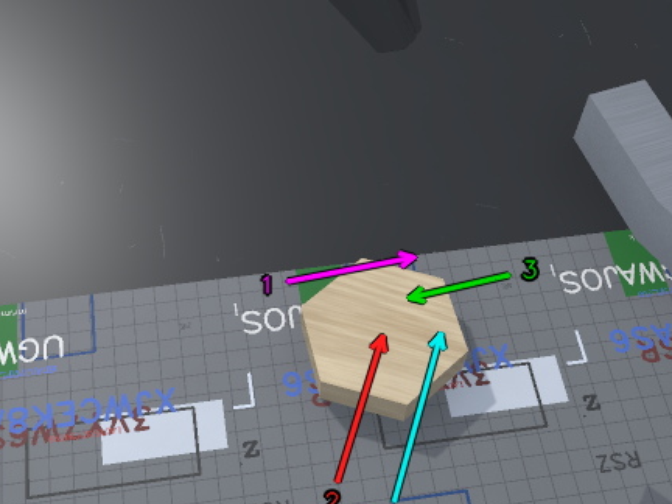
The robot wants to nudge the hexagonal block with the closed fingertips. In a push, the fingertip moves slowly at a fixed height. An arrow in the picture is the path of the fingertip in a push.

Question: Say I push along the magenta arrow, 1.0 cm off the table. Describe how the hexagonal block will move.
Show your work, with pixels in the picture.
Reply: The push goes from (288, 281) to (413, 257).
In the picture, it goes mostly right.
The center of mass is at (382, 337).
The push's line passes above the center of mass.
Pushing right, above the center of mass, turns it clockwise.
Answer: It slides, and turns clockwise by about 20° (seen from above).
